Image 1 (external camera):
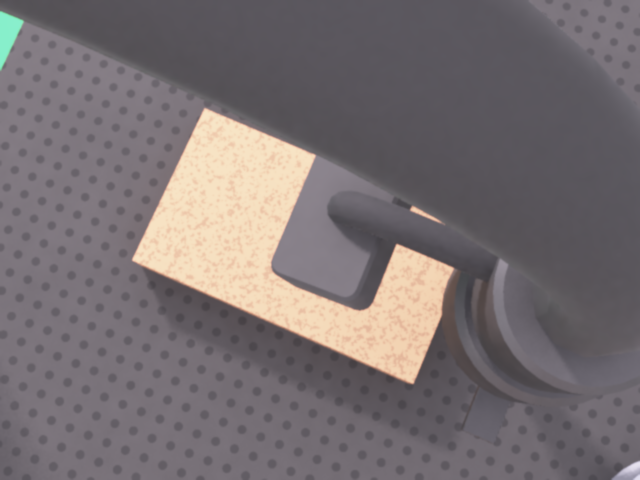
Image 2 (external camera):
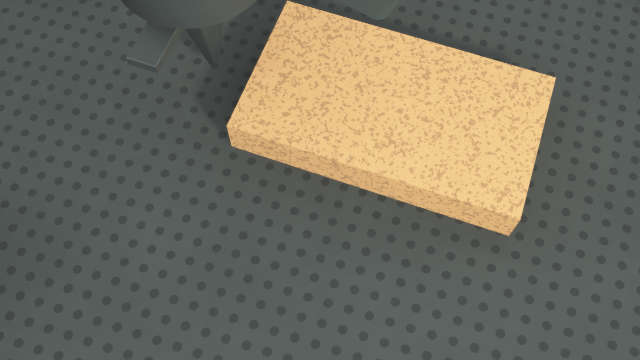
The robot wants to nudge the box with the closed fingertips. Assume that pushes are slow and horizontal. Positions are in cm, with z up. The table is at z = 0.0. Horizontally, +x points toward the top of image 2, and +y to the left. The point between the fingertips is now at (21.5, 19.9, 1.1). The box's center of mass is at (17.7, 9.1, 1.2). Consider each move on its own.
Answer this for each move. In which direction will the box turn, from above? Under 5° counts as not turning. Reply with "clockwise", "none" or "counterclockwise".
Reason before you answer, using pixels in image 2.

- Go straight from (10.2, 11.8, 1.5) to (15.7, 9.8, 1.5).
Center of mass: (392, 112)
Path: (349, 227) to (381, 138)
The line of the push goes through the center of mass.
That leaves almost no lever to turn it.
Answer: none

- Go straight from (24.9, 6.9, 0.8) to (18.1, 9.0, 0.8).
Center of mass: (392, 112)
Path: (419, 19) to (393, 109)
The line of the push goes through the center of mass.
That leaves almost no lever to turn it.
Answer: none

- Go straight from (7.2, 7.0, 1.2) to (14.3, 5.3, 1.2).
Center of mass: (392, 112)
Path: (441, 283) to (461, 162)
Looking along the push, its line passes 4.5 cm right of the center of mass.
Pushing on the right turns it counterclockwise.
Answer: counterclockwise

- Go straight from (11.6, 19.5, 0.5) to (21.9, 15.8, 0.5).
Center of mass: (392, 112)
Path: (211, 210) to (281, 60)
Looking along the push, its line passes 7.7 cm left of the center of mass.
Pushing on the left turns it clockwise.
Answer: clockwise

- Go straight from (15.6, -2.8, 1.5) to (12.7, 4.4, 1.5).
Center of mass: (392, 112)
Path: (600, 140) to (480, 186)
Looking along the push, its line passes 6.3 cm left of the center of mass.
Pushing on the left turns it clockwise.
Answer: clockwise
